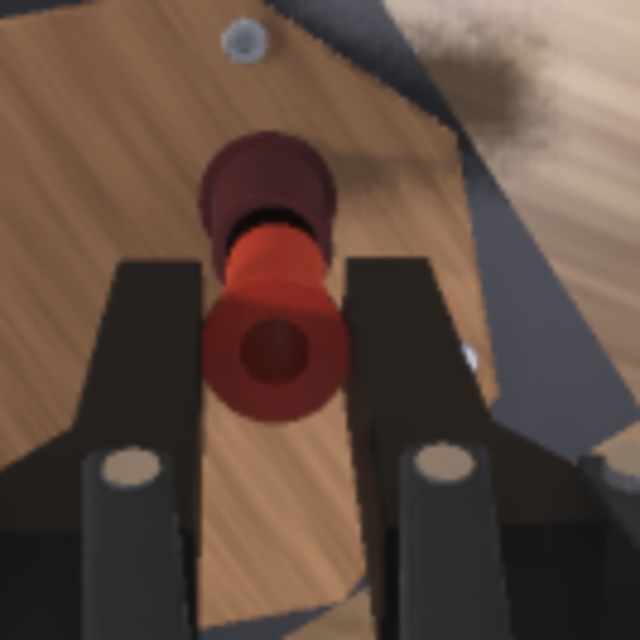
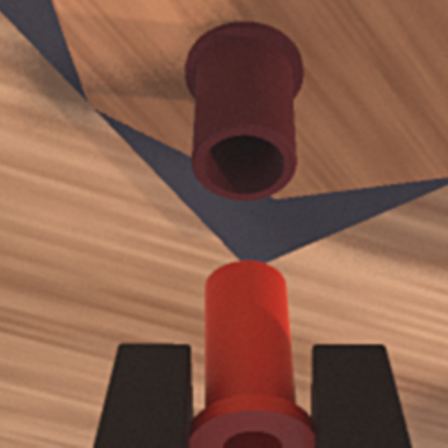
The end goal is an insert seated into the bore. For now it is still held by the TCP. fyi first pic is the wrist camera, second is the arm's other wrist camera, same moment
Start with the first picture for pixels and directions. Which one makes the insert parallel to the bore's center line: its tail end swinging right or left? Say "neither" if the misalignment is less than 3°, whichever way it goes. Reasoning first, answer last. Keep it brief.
Tip at (275, 271)
20 mm back along its center line: (275, 338)
If it were straight, that would be at (281, 337)
The difference has a component of 6.6 px left
At about 9.68 px/mm, that's 6.6 / 9.68 = 0.7 mm
Its tail end leans asin(0.7 / 20) = 2° that way, so its tip points right
Answer: neither
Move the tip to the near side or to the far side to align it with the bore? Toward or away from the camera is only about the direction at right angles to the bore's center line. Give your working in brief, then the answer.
The first picture: tip at (275, 271), bore at (272, 251)
The second picture: tip at (245, 288), bore at (244, 165)
Let g be the gap along the axis, d the offset away from the first picture's camera, and s the offset to the right in the first picture
s ≈ 0.2 mm
In the first picture it looks 2.4 mm out along the axis: 0.32 g + 0.95 d = 2.4
In the second picture it looks 16.7 mm out along the axis: 0.69 g - 0.72 d + 0.07 s = 16.7
Solving: g = 19.8 mm, d = -4.2 mm
Answer: Far side
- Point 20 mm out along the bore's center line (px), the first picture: (277, 307)
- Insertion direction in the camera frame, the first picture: [-0.02, -0.16, 0.99]
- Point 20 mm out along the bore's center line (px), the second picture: (244, 269)
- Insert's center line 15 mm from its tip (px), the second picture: (249, 383)
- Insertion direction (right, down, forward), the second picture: [0.02, -0.57, 0.82]
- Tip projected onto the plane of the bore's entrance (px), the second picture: (245, 185)
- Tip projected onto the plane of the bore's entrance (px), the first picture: (271, 220)
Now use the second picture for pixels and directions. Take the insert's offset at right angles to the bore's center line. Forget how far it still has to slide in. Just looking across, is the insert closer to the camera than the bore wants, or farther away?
farther away
